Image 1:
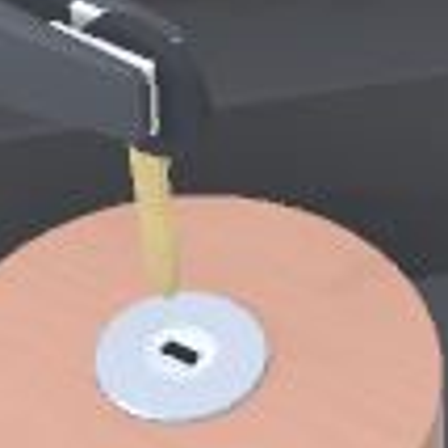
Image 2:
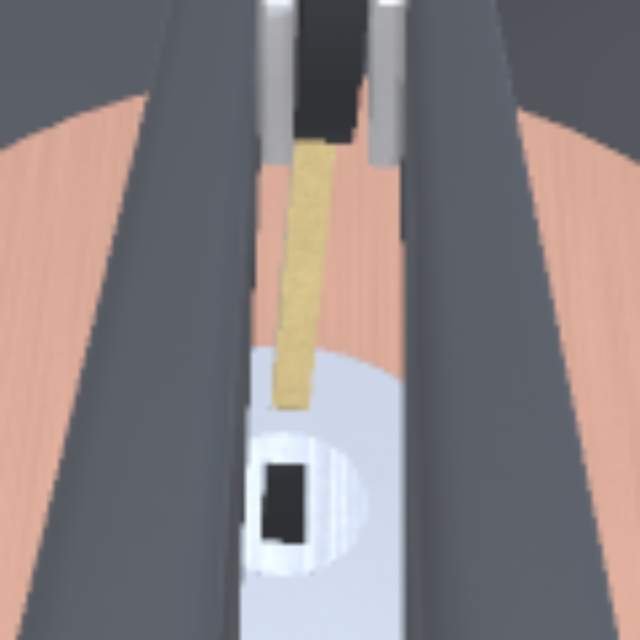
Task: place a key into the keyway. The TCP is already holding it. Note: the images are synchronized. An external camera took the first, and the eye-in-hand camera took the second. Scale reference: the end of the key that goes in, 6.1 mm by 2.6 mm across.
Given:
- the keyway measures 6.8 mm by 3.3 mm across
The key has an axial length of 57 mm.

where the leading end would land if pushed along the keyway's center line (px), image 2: (285, 514)

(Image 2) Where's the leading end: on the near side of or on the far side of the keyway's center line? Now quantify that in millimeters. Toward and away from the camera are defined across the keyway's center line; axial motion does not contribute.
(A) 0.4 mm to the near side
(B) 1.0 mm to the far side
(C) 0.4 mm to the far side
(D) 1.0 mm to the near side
D

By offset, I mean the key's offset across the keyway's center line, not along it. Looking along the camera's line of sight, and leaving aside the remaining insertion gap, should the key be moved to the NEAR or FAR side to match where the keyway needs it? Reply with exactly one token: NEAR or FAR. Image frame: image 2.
FAR

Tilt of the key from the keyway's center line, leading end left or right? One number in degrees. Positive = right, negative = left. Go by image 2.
-2.2

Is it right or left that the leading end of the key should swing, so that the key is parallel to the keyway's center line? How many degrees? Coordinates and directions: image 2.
right, 2.2 degrees
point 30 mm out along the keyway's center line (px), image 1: (167, 217)
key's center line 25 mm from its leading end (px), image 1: (153, 180)
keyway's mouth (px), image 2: (284, 502)
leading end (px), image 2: (289, 399)

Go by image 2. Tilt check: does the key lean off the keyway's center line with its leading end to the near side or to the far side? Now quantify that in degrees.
far side, 0.8 degrees

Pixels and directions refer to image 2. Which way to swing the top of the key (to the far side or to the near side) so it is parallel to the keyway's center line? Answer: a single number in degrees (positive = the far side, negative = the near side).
+0.8
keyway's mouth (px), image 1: (180, 353)
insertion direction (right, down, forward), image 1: [0.04, 0.82, 0.58]
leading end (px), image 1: (170, 293)
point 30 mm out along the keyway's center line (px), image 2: (293, 223)
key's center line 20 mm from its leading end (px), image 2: (307, 207)
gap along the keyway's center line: 13.0 mm
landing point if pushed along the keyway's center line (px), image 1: (175, 351)
